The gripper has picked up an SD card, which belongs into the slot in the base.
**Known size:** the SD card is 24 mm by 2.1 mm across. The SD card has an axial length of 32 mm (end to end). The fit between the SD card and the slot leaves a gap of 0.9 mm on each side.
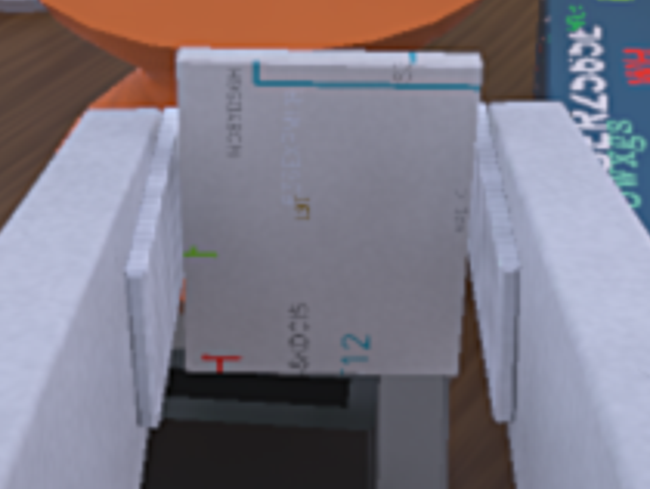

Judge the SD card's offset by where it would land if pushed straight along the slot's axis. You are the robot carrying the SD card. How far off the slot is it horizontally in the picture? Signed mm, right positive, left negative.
+10.3 mm
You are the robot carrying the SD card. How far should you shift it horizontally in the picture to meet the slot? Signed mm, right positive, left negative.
-10.3 mm
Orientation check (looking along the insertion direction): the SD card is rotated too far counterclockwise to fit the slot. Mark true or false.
True
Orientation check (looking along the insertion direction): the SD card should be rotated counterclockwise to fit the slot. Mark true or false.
False
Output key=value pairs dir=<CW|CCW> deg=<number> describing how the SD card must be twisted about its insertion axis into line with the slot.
dir=CW deg=5
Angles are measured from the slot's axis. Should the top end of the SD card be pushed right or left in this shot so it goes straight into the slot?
Left.
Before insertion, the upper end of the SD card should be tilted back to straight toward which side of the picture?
Left
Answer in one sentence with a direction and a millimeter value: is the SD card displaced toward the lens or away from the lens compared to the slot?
It is displaced 1.9 mm toward the lens.
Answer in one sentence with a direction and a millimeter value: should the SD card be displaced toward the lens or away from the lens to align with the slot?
It should be displaced 1.9 mm away from the lens.
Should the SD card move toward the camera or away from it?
away
